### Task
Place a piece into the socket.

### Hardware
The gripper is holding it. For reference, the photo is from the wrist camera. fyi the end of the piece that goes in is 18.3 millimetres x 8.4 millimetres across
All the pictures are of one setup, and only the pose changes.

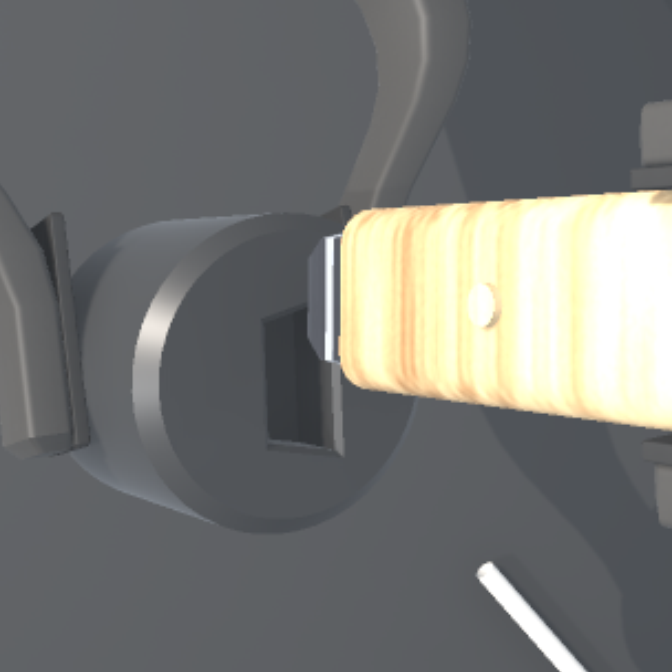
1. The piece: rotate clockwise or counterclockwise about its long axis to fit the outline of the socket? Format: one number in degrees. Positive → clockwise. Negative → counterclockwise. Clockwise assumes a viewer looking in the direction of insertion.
-3.4
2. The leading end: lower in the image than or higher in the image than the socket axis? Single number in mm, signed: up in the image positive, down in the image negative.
10.3
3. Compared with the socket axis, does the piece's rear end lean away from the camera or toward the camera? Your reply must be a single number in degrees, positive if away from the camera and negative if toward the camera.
0.0
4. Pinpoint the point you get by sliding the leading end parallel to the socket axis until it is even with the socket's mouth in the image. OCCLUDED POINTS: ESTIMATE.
[306, 296]
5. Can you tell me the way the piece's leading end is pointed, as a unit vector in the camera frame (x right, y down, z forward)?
[-0.67, 0.03, 0.74]

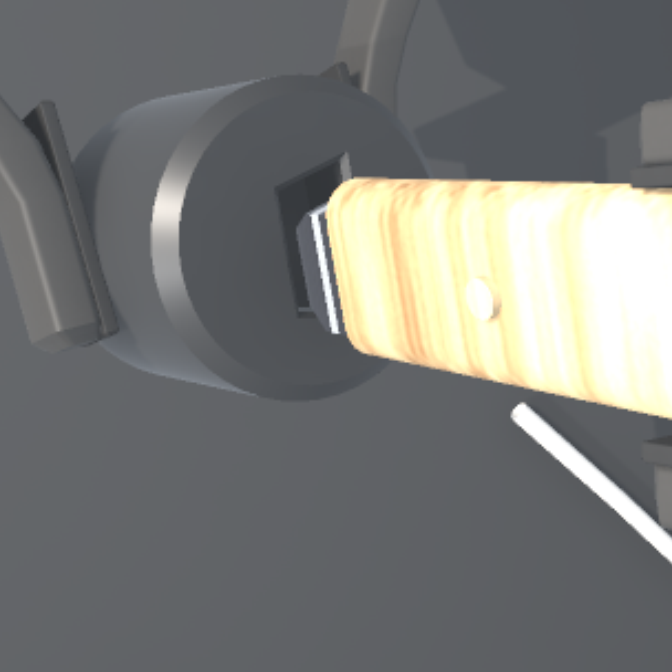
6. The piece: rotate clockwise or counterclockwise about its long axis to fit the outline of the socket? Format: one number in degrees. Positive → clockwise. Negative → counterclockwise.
1.3
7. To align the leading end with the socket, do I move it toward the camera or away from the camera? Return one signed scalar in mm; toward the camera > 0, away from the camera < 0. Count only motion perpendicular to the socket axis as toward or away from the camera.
-0.4
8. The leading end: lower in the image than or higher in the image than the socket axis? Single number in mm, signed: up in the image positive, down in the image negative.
-2.2
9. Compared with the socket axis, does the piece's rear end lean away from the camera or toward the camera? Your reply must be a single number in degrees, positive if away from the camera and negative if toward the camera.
0.6
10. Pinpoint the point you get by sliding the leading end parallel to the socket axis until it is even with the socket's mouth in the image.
[321, 261]
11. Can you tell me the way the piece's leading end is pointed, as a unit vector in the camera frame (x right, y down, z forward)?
[-0.68, -0.03, 0.73]

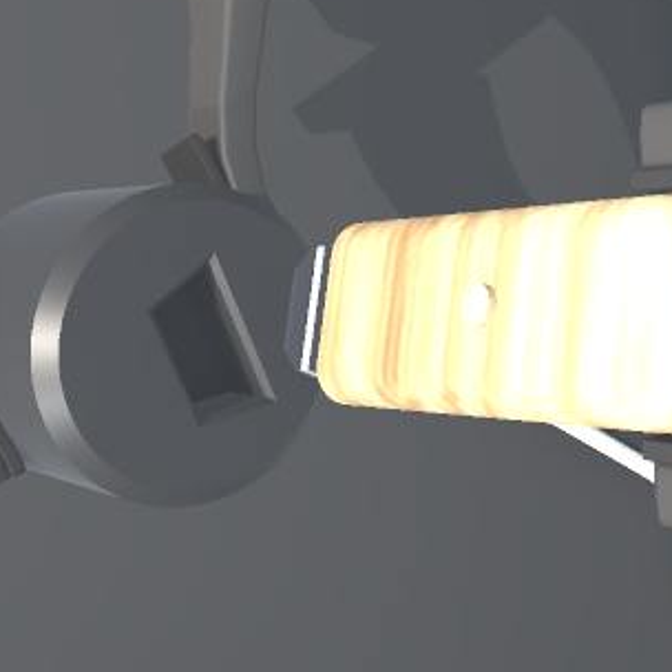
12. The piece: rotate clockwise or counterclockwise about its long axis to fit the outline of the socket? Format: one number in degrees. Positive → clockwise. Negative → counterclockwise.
-34.8
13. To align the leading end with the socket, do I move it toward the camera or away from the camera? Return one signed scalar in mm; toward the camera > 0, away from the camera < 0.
5.7
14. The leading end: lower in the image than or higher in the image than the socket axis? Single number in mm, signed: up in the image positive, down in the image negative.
5.4
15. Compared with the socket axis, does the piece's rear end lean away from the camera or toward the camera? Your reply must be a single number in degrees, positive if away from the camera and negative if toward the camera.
-1.2
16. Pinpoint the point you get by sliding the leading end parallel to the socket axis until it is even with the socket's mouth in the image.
[256, 309]
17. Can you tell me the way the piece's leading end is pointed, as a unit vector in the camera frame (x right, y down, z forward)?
[-0.71, 0.06, 0.70]

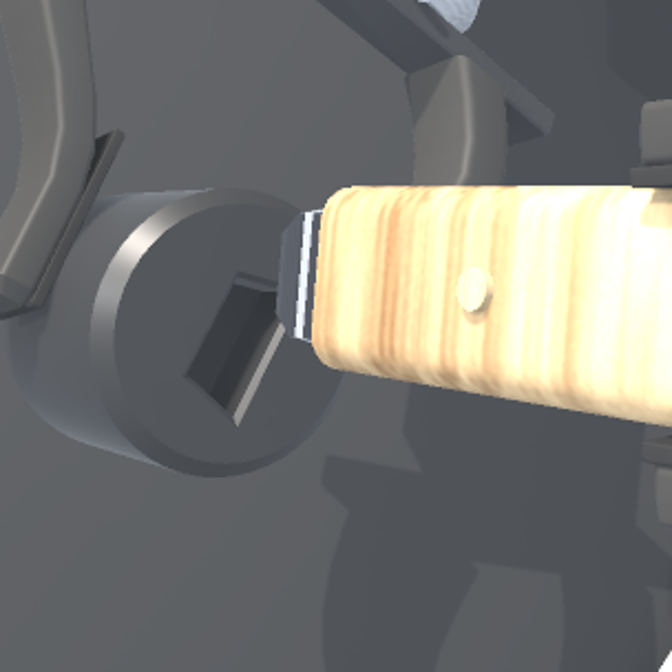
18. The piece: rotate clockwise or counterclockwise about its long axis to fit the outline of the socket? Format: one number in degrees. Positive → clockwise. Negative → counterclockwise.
25.2
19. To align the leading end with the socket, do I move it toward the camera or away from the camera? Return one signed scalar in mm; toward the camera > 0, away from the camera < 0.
-7.4
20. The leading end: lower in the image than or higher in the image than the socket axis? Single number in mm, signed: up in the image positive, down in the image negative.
9.1
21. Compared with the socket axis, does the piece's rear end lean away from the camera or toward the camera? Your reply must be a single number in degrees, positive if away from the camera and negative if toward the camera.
2.2
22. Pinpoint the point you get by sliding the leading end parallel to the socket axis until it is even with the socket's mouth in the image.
[200, 269]
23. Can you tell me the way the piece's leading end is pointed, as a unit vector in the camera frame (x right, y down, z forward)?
[-0.72, -0.01, 0.69]

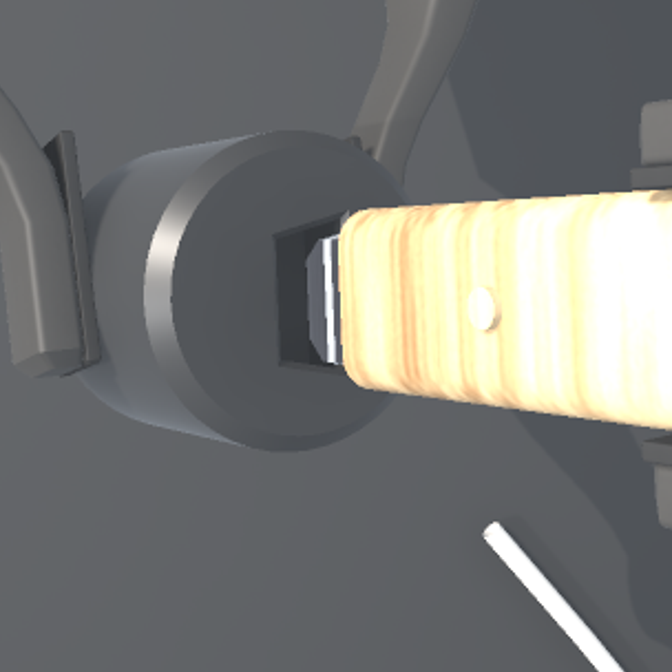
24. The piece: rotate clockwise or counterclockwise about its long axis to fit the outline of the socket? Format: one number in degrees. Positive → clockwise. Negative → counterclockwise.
0.0
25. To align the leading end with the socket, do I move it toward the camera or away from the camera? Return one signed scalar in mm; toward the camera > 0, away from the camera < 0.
0.0
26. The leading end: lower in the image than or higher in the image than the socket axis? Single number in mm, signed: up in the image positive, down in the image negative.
0.0
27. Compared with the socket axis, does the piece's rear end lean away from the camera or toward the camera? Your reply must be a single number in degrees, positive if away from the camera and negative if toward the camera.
0.0
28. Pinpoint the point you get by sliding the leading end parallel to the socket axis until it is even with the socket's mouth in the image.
[314, 296]
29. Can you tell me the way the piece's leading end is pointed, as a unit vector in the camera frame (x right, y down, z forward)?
[-0.67, 0.03, 0.74]
